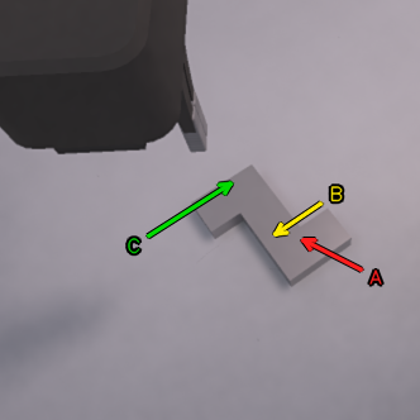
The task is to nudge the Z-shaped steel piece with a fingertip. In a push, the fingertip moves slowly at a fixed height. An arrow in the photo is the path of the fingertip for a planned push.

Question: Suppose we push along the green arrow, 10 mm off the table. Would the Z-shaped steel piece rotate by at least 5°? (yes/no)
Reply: yes
